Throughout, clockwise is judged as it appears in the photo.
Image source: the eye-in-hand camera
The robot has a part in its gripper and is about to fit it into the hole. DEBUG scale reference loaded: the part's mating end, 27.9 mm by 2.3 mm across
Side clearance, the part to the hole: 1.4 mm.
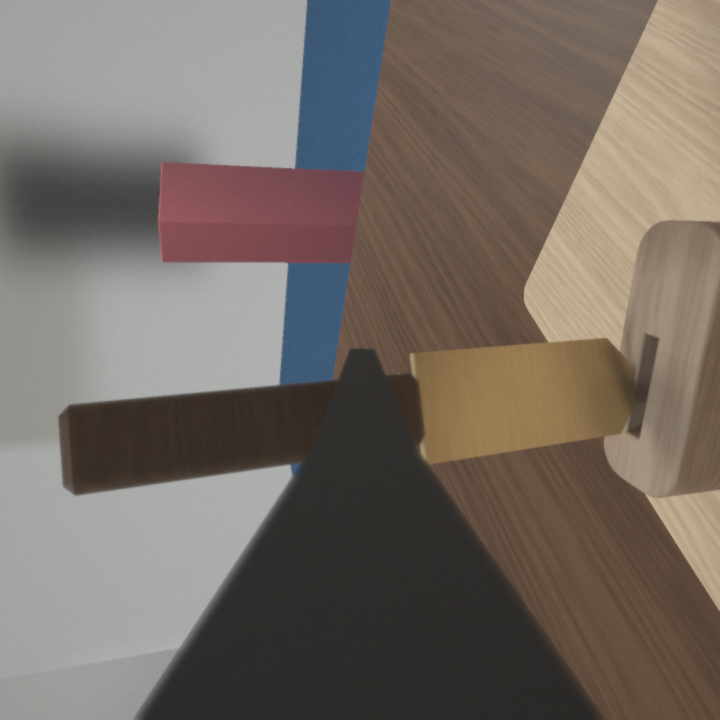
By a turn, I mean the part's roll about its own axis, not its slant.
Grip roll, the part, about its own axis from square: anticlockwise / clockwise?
anticlockwise

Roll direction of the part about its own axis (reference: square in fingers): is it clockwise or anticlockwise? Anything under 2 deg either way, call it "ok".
anticlockwise
